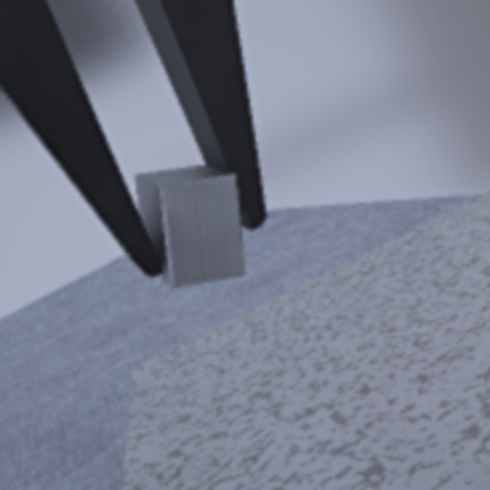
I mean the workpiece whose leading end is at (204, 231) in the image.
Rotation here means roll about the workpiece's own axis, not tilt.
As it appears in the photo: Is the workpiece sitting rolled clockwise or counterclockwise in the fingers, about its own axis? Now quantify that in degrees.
Clockwise, 17 degrees
